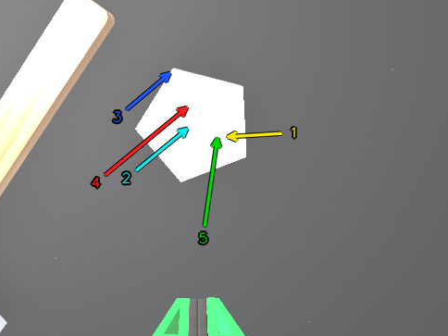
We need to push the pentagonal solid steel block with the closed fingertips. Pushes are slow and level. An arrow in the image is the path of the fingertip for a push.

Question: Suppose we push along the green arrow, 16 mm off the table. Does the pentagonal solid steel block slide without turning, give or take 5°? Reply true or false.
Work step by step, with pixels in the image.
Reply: The push goes from (204, 225) to (217, 138).
In the image, it goes mostly up.
The center of mass is at (195, 122).
The push's line passes right of the center of mass.
Pushing up, right of the center of mass, turns it counterclockwise.
Answer: false
